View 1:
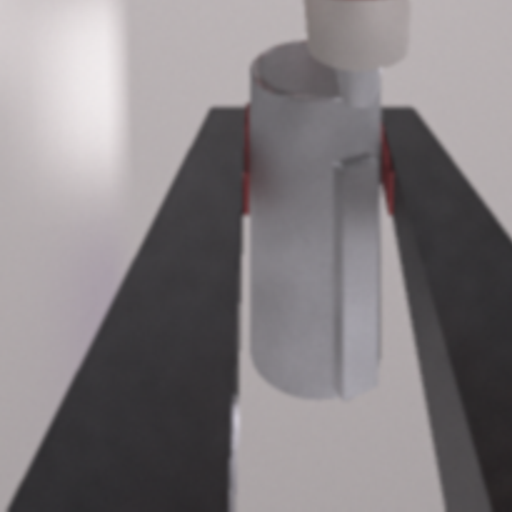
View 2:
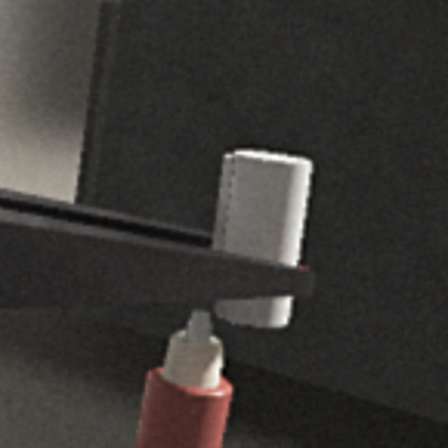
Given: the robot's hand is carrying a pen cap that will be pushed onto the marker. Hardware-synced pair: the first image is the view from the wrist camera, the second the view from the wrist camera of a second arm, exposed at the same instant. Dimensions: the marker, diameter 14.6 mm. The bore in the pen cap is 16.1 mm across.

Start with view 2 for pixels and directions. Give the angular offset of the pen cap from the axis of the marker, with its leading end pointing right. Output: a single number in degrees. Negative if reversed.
1
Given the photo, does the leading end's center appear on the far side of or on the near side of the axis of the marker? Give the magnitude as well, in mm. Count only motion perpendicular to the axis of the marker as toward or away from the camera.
near side, 2.0 mm
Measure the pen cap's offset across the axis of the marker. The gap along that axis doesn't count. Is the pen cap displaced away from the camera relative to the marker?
No
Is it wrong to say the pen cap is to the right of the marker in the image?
No
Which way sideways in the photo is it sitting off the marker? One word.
right
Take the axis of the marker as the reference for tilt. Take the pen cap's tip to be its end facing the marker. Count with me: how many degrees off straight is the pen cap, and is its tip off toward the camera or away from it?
2 degrees, away from the camera.
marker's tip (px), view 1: (359, 98)
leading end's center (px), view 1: (315, 67)
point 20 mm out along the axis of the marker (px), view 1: (362, 248)
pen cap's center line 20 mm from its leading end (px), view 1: (315, 208)
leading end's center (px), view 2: (250, 317)
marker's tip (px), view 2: (201, 312)
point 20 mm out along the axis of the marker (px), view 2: (215, 233)
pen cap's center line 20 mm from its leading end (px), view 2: (262, 237)
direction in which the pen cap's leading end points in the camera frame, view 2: [-0.10, 0.98, 0.19]
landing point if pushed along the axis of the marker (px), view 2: (249, 322)
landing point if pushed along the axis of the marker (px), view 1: (314, 58)
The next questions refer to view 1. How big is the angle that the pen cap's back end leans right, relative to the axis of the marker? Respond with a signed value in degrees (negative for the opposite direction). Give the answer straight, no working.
-1
